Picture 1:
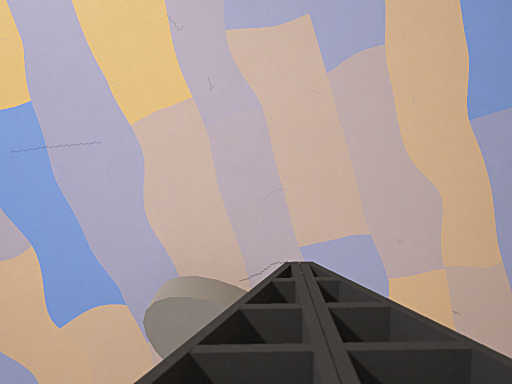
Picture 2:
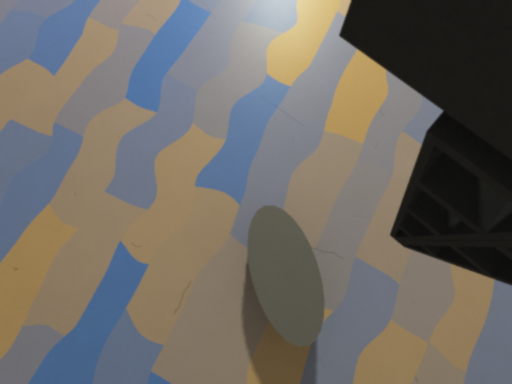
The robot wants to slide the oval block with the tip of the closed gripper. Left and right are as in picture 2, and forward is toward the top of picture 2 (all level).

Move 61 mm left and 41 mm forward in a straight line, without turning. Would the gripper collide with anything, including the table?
No.
